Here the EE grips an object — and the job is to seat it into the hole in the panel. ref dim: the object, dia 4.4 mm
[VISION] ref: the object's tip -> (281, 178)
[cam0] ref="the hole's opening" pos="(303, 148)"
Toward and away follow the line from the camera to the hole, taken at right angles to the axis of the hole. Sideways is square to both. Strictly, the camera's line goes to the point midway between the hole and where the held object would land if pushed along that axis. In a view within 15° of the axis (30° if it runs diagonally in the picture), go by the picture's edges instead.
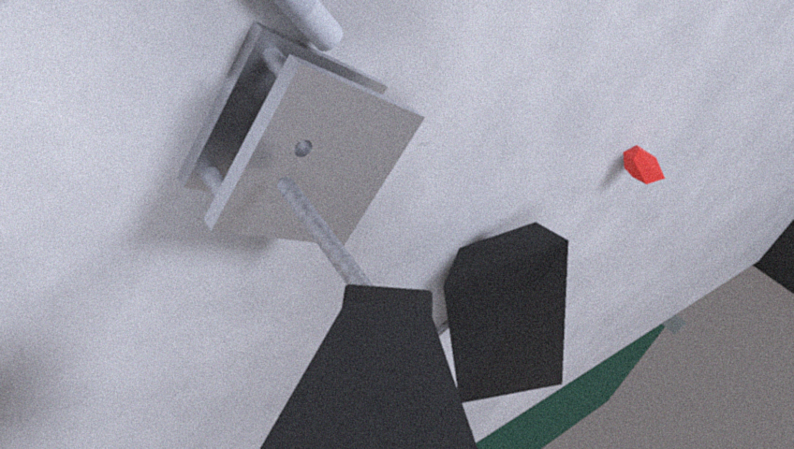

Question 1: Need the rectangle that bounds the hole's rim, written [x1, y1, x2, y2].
[294, 140, 312, 157]

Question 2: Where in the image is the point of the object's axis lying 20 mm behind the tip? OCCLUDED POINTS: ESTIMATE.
(318, 229)

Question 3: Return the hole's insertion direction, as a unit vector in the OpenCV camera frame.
[-0.57, -0.60, 0.55]

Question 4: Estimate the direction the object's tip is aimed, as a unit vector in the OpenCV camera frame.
[-0.54, -0.61, 0.58]

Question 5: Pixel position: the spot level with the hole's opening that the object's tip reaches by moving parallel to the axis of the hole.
(274, 170)

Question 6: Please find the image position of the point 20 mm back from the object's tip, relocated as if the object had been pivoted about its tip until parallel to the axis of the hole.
(321, 228)

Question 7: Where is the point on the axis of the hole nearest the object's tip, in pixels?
(310, 156)

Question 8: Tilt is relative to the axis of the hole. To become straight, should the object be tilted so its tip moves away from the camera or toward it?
It should be tilted so its tip moves toward the camera.

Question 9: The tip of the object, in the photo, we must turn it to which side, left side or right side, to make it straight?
left

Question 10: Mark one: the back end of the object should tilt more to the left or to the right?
right

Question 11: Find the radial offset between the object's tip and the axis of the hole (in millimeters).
9.0
